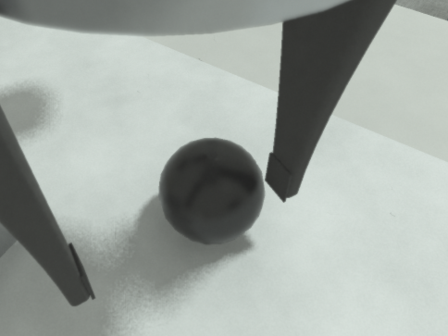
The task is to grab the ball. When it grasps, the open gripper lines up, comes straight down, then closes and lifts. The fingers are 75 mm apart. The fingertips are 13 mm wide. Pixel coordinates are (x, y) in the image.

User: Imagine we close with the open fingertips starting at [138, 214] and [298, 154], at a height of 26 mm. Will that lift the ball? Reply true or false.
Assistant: true
